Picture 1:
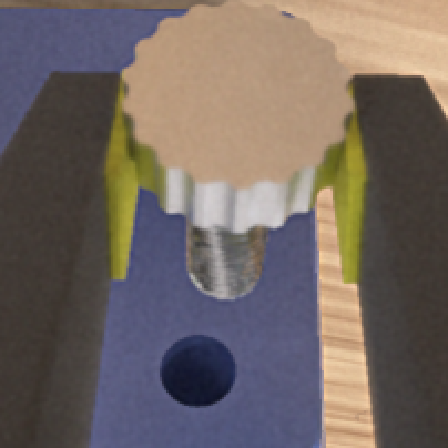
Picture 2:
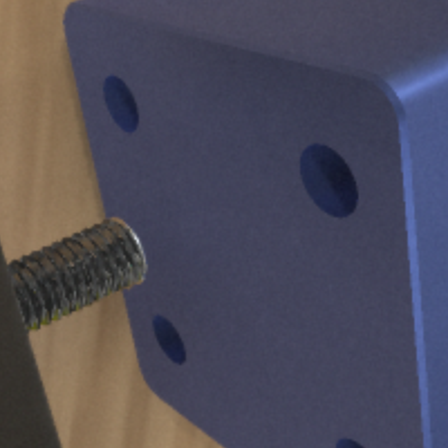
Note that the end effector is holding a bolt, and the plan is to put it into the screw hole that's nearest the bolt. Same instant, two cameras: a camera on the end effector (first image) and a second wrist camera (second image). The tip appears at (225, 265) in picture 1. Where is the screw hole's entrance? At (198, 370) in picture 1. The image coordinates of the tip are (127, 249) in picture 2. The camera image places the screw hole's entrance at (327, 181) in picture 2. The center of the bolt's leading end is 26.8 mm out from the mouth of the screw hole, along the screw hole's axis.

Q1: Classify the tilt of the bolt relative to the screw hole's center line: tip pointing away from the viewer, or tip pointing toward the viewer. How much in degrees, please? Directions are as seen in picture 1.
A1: 0 degrees
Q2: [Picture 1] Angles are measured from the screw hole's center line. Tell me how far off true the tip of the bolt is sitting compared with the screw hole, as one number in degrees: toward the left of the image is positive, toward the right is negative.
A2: 2°
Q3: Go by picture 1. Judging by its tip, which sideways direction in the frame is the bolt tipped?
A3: Left
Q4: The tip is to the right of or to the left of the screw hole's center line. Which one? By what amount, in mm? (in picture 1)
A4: right, 3 mm
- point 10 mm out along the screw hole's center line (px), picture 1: (196, 335)
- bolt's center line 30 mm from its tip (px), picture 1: (237, 98)
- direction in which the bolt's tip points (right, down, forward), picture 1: [-0.01, 0.59, 0.81]
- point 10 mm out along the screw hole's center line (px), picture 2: (257, 215)
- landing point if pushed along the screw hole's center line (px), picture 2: (323, 155)
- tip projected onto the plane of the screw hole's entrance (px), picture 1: (225, 369)
